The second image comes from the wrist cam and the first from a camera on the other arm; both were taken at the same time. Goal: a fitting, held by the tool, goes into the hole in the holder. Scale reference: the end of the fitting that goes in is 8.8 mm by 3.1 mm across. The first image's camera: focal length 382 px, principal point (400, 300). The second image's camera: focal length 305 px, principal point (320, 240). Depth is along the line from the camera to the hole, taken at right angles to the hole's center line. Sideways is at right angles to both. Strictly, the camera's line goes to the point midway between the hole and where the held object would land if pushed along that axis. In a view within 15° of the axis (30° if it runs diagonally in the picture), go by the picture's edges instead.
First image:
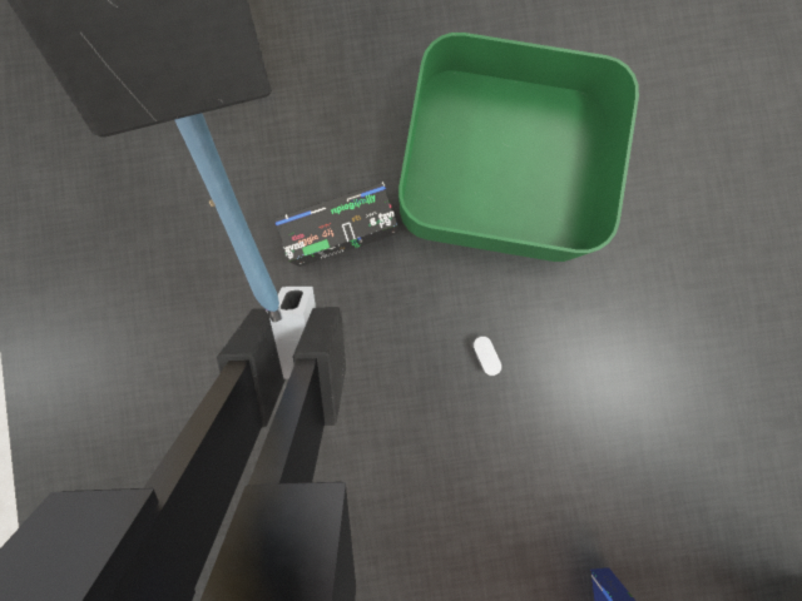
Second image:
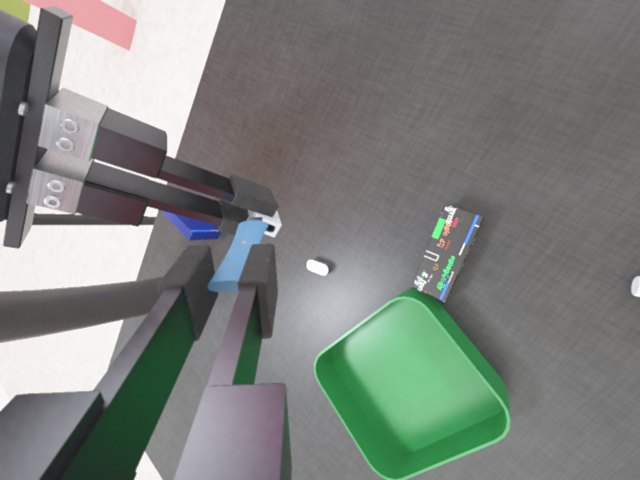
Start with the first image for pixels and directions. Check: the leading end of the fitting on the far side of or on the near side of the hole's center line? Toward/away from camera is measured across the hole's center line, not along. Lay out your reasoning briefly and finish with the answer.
The first image: tip at (273, 311), hole at (292, 299)
The second image: tip at (255, 219), hole at (266, 227)
Let g be the gap along the axis, d the offset away from the first image's camera, and s the offset to the right in the first image
s ≈ -5.6 mm
In the first image it looks -2.2 mm out along the axis: 0.86 g + 0.51 d + 0.01 s = -2.2
In the second image it looks -4.8 mm across the axis (right is positive): 0.95 d - 0.33 s = -4.8
Solving: g = 1.7 mm, d = -7.0 mm
=> near side

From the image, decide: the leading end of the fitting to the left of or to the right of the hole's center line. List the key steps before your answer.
Tip at (273, 311), hole at (292, 299)
Gap along the axis ≈ 1.7 mm
Pushed straight in, it lands at (274, 316)
Its miss has a component of 20.7 px left
Scale that way ≈ 3.71 px/mm
Offset = 20.7 / 3.71 = 5.6 mm
=> left

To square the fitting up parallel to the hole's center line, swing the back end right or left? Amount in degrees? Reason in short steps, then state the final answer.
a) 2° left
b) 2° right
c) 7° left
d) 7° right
Tip at (273, 311)
50 mm back along its center line: (191, 124)
If it were straight, that would be at (227, 103)
The difference has a component of 34.7 px left
At about 5.81 px/mm, that's 34.7 / 5.81 = 6.0 mm
Its back end leans asin(6.0 / 50) = 7° that way, so its tip points right
=> d

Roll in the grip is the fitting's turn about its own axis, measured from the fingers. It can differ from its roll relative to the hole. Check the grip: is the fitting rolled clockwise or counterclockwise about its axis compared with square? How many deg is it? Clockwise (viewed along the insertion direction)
0°

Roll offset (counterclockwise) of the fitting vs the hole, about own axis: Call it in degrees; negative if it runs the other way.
31

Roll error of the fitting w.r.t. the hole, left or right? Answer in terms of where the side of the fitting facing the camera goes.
right

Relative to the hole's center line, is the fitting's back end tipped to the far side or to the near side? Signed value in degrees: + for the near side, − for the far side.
15

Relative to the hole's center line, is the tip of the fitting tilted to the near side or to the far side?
far side
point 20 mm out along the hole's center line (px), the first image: (279, 235)
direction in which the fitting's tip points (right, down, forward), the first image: [0.03, 0.67, 0.75]
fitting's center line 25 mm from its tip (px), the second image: (248, 238)
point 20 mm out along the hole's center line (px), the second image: (271, 246)
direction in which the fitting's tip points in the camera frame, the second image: [-0.04, -0.42, 0.90]
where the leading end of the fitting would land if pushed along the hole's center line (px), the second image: (255, 218)
